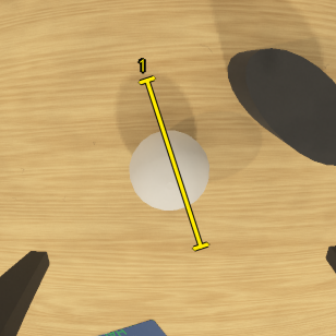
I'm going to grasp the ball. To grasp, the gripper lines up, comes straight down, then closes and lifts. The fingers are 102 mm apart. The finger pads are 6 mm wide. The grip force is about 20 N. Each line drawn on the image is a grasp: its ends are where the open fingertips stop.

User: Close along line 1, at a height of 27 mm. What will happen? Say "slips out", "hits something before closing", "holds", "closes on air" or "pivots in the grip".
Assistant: holds
